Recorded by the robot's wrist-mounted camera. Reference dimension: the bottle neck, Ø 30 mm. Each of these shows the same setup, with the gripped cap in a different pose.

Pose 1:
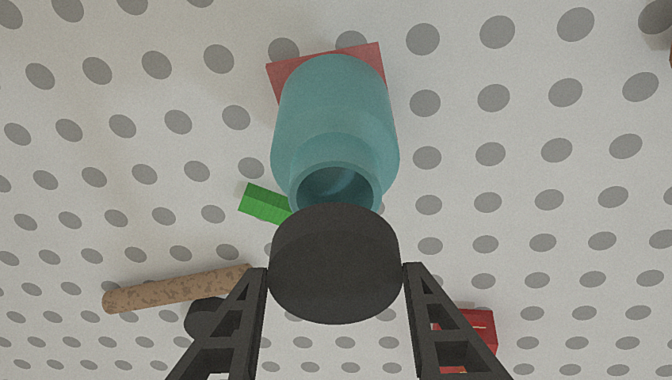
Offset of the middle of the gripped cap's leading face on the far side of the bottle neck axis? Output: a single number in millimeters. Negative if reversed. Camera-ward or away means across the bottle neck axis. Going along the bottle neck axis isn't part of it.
0

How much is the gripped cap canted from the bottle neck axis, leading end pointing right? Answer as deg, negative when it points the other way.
0.0

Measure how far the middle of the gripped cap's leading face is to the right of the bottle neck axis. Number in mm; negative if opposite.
0

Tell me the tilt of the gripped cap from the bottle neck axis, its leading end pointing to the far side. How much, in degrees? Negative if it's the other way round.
0.0
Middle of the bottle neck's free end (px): [334, 198]

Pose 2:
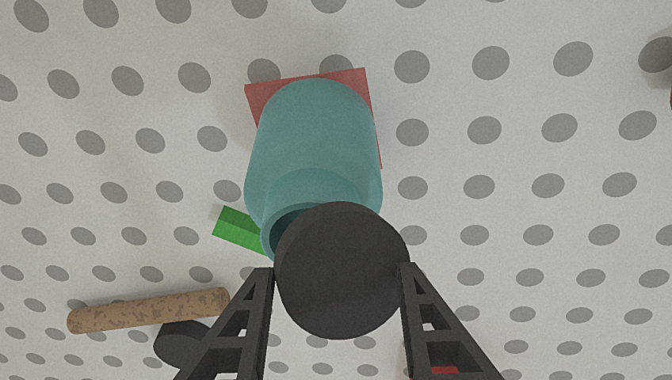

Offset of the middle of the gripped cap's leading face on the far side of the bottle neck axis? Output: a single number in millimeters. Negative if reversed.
0

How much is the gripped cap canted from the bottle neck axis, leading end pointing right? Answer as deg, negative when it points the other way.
-12.6

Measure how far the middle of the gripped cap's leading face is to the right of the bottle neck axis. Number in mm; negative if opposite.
+7

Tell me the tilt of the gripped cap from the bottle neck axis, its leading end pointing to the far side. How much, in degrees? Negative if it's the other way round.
+24.7
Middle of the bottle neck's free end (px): [311, 240]

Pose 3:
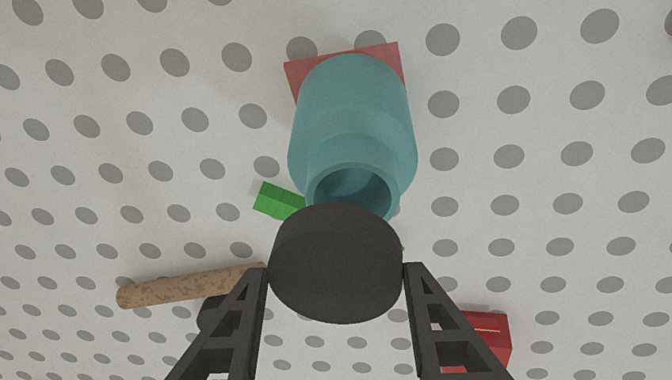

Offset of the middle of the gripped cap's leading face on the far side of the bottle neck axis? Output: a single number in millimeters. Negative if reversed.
0

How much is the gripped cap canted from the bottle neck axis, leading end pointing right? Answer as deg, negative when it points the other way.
+5.2

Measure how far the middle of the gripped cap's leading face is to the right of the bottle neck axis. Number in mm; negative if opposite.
-4

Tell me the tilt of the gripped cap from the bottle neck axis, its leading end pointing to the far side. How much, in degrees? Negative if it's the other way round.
-0.9
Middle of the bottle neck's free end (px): [352, 200]

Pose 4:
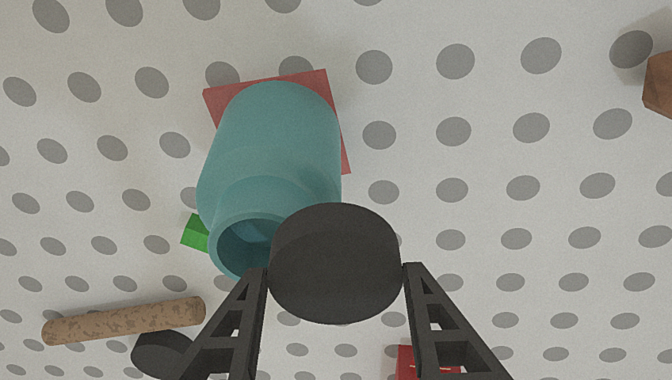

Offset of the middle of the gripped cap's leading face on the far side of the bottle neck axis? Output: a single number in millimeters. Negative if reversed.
-3

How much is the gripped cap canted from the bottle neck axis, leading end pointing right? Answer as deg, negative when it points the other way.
0.0

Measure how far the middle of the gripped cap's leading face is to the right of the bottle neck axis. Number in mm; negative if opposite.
+20

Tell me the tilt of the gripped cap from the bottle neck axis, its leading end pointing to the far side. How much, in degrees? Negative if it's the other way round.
0.0
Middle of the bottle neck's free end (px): [261, 252]

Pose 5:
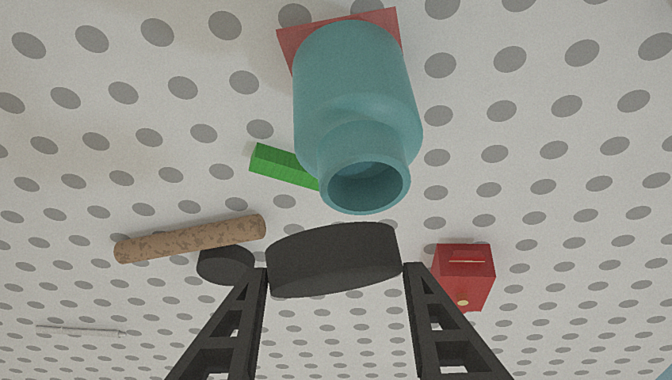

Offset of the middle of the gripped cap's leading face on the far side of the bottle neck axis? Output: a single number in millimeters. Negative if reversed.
-11

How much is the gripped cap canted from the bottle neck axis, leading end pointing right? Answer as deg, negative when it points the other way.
-4.6

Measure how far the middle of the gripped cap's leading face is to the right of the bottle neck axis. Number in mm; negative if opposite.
-12

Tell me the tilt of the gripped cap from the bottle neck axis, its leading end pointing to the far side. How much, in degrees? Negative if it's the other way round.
-21.5
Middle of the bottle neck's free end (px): [365, 187]

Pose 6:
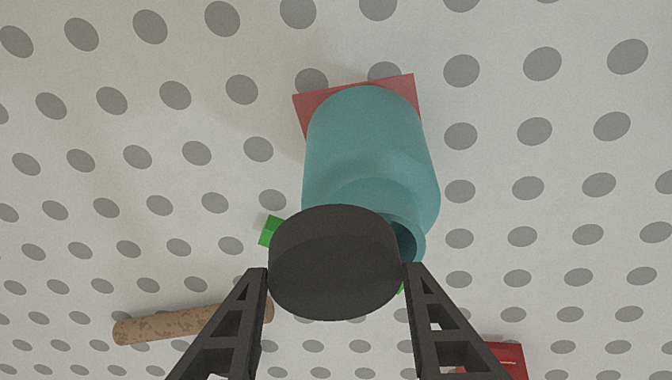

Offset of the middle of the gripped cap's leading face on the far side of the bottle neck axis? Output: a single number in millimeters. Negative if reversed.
-6

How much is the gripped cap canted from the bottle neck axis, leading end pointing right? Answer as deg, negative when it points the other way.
-3.6

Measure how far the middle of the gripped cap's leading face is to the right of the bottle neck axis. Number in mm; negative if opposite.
-12

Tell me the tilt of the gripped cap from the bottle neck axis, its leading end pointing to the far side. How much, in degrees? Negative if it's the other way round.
-4.7
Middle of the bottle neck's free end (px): [374, 250]

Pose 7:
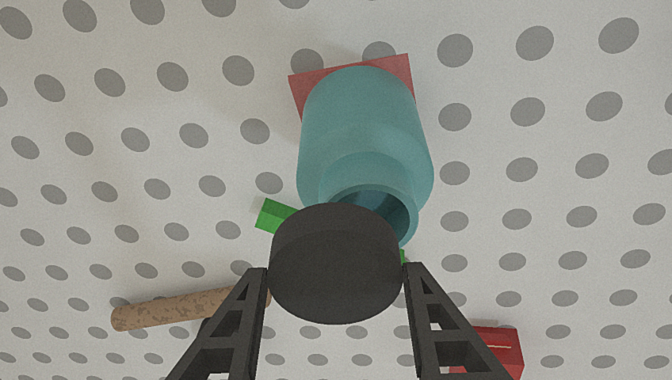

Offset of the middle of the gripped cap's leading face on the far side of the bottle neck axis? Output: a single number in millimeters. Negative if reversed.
0

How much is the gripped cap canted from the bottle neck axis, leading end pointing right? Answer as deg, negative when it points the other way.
0.0

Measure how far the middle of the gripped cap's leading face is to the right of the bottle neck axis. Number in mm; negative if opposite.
-10

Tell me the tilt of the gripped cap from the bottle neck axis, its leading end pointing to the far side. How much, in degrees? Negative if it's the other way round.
0.0
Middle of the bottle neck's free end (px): [368, 223]

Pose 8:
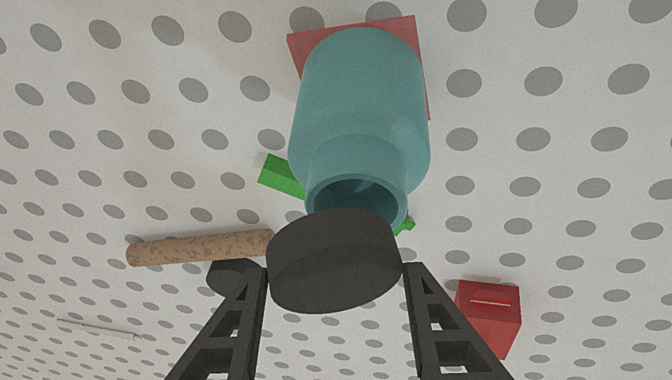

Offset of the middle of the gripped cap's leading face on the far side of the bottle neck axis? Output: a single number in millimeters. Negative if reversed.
+2

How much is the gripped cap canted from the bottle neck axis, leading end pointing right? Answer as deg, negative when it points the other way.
-15.3

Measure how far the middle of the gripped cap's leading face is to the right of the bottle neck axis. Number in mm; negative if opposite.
-6

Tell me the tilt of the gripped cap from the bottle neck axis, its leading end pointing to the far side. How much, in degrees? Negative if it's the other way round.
-4.2
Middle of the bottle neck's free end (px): [355, 208]
